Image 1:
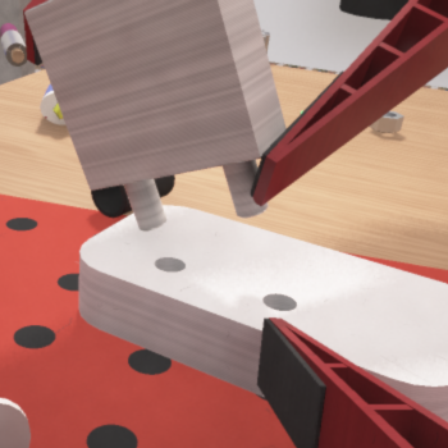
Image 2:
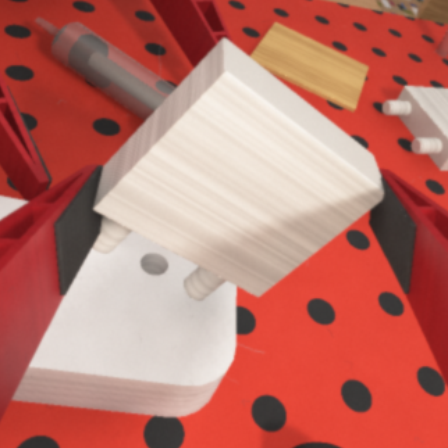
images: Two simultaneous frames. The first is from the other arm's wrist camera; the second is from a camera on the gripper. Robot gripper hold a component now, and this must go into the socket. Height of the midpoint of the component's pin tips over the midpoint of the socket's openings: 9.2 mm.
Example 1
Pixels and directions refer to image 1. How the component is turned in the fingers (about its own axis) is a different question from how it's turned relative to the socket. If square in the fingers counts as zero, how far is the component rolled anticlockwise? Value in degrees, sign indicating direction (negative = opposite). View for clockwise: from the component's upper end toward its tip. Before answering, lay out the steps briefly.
Across its tip, its midline runs from [142, 227] to [267, 210]
Square in the fingers, that would run from [144, 225] to [265, 212]
So it's rolled about 4° anticlockwise
Final answer: +4
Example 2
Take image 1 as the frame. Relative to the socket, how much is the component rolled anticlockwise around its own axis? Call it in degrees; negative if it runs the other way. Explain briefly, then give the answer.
Across its tip, its midline runs from [142, 227] to [267, 210]
Matched to the socket, that would run from [142, 227] to [267, 210]
So it's rolled about 0°
Final answer: 0
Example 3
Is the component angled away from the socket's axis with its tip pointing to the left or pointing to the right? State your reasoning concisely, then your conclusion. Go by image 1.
Tip at [200, 219]
30 mm back along its center line: [161, 94]
If it were straight, that would be at [215, 91]
The difference has a component of 54.6 px to the left
At about 4.6 px/mm, that's 54.6 / 4.6 = 11.9 mm
Its upper end leans asin(11.9 / 30) = 23° that way, so its tip points to the right
Final answer: Right
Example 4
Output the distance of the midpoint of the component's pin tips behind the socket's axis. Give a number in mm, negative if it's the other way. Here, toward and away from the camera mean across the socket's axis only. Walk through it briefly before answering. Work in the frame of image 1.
Image 1: tip at [200, 219], socket at [222, 282]
Image 2: tip at [148, 267], socket at [101, 254]
Let g be the gap along the axis, d the offset away from image 1's camera, and s the offset to the right in image 1
s ≈ -6.9 mm
In image 1 it looks 14.0 mm out along the axis: 0.88 g + 0.48 d + 0.01 s = 14.0
In image 2 it looks -0.8 mm out along the axis: 0.63 g - 0.71 d - 0.33 s = -0.8
Solving: g = 9.2 mm, d = 12.5 mm
Final answer: +12.5
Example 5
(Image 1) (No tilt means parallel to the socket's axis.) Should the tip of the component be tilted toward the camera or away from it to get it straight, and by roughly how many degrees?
Away from the camera, 5°
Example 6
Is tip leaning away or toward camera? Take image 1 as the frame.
toward
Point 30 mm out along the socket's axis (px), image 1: [241, 154]
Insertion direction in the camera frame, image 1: [-0.05, 0.85, 0.52]
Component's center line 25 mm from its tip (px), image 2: [214, 206]
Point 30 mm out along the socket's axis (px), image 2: [122, 172]
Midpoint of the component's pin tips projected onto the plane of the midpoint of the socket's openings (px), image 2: [140, 289]
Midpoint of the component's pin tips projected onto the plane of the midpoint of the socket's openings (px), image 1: [196, 254]
